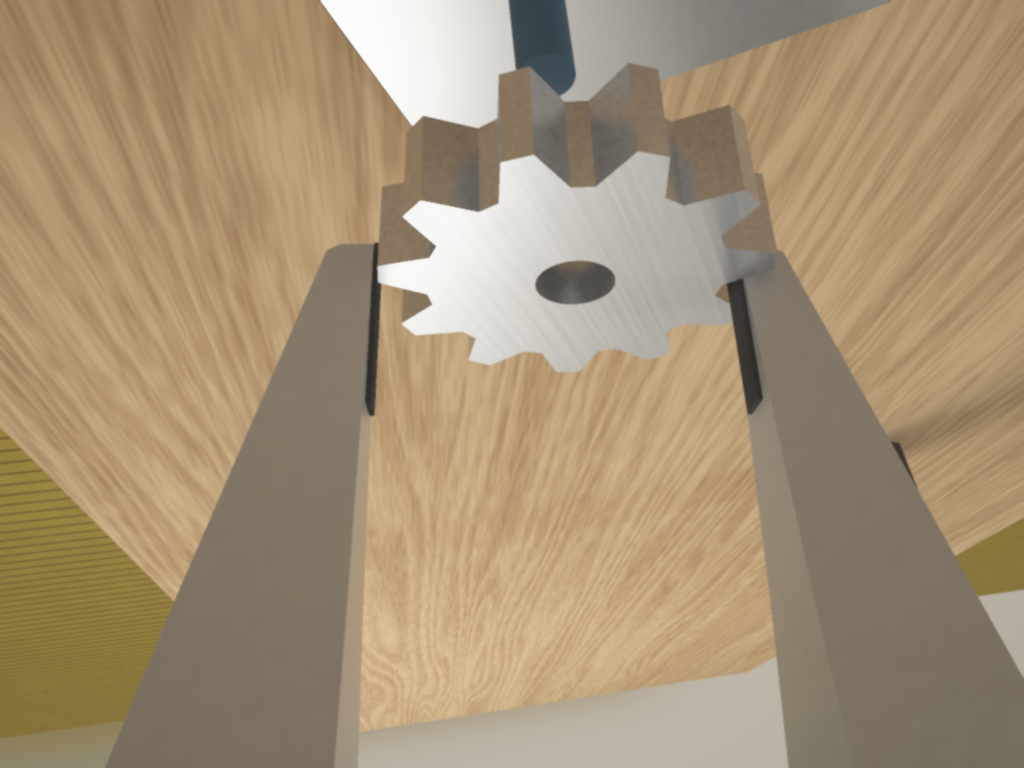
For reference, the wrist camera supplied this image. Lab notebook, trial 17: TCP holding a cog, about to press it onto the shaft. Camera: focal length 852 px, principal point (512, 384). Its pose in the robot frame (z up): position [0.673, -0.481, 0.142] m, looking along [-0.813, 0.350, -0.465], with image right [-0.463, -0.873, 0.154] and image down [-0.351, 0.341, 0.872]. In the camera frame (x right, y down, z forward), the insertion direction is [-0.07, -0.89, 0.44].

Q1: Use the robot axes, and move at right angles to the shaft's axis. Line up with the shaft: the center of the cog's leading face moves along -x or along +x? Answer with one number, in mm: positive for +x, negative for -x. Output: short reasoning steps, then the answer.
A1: Move right ≈ -1.1 mm, along [-0.34, -0.94, 0.08]
Move to the far side ≈ -1.9 mm, along [-0.94, 0.34, -0.02]
x: -1.1 × -0.34 + -1.9 × -0.94 = 2.2 mm
Final answer: 2.2
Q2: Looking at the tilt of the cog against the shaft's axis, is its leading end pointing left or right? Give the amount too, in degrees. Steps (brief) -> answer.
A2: Leading end at (570, 205)
10 mm back along its center line: (573, 260)
If it were straight, that would be at (577, 259)
The difference has a component of 3.4 px left
At about 6.76 px/mm, that's 3.4 / 6.76 = 0.5 mm
Its tail end leans asin(0.5 / 10) = 3° that way, so its leading end points right
Final answer: right, 3°
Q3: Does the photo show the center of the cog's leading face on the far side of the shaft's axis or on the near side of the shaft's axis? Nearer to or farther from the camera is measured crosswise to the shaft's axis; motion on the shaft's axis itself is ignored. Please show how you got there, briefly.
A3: Leading end at (570, 205), shaft at (546, 77)
Gap along the axis ≈ 25.0 mm
Pushed straight on, it lands at (554, 85)
Its miss has a component of 8.8 px to the far side
Scale that way ≈ 4.54 px/mm
Offset = 8.8 / 4.54 = 1.9 mm
Final answer: far side
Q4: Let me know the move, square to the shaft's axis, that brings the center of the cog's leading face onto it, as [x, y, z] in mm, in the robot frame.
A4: [2.2, 0.4, -0.1]
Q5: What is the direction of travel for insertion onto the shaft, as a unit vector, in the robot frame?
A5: [-0.01, -0.09, -1.00]
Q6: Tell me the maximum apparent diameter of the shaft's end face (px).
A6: 60 px
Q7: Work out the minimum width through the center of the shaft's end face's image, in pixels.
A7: 45 px
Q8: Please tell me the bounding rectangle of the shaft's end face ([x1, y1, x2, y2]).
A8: [516, 54, 575, 99]
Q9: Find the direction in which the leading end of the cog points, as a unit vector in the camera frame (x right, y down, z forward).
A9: [-0.02, -0.90, 0.44]
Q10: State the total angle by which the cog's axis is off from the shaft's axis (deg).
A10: 3°
